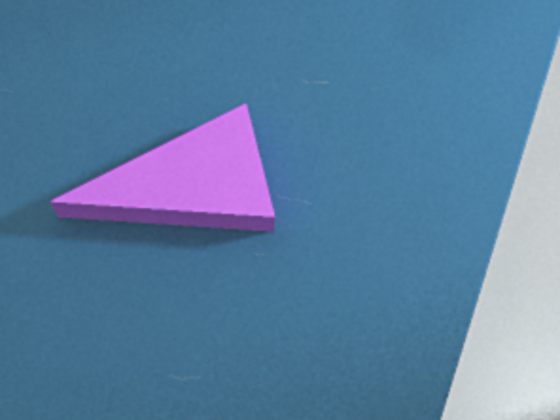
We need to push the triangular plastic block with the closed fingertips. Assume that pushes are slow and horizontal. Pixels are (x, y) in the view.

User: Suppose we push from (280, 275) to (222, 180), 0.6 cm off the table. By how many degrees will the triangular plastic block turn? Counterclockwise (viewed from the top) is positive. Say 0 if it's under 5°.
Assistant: 32
